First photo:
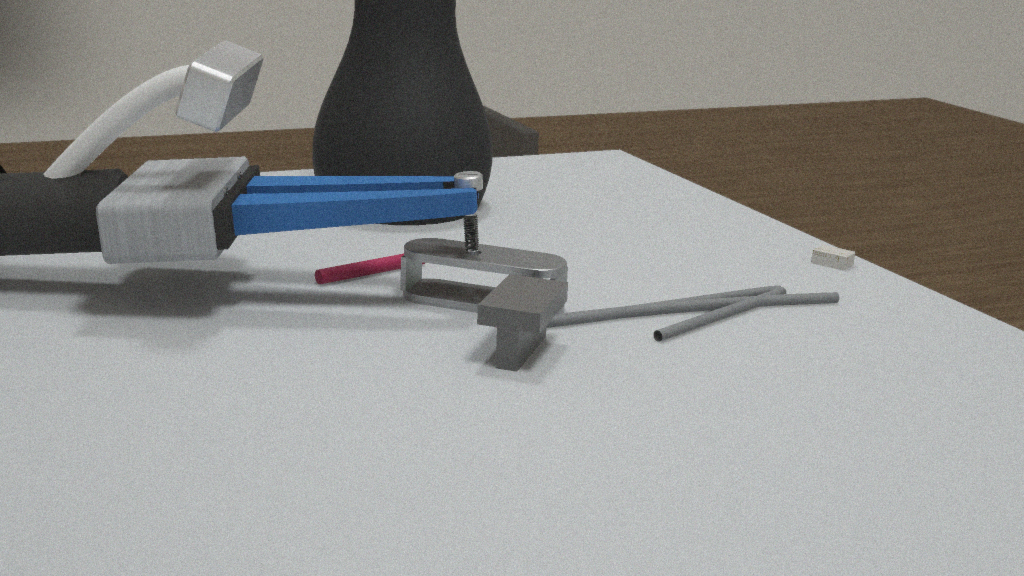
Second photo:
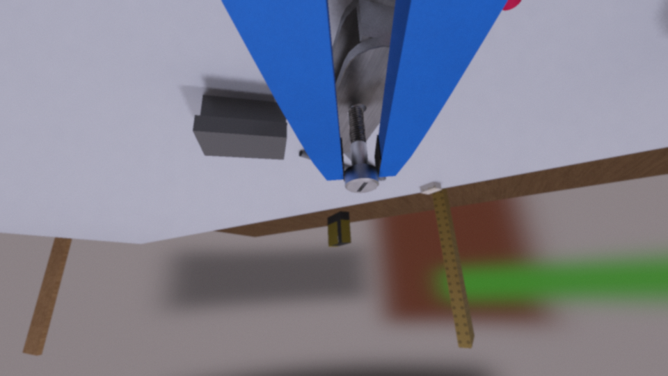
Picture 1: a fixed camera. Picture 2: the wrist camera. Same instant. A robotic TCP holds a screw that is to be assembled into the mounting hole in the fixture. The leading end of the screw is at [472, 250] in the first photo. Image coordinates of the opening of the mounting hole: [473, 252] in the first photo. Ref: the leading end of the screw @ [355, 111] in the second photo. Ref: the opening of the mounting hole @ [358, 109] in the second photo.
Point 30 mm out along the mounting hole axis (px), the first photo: [475, 198]
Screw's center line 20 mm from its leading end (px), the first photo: [470, 214]
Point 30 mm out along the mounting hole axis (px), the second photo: [362, 162]
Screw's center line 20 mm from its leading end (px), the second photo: [358, 144]
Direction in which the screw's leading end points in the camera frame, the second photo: [-0.04, -0.92, 0.40]
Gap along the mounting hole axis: 1.6 mm
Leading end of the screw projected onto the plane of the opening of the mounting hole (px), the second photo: [355, 108]
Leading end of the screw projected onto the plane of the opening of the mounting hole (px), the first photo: [472, 253]

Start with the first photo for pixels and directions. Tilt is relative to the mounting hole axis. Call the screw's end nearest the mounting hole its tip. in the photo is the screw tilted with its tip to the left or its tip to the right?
right

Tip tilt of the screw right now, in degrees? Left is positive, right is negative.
-4.9°

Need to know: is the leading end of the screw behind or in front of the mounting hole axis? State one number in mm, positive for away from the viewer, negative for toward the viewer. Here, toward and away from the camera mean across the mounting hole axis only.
-1.5

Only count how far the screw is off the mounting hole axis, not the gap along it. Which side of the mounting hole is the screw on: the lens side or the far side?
the lens side

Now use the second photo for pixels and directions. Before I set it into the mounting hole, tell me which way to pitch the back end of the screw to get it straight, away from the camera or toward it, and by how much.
Away from the camera by 4.9°
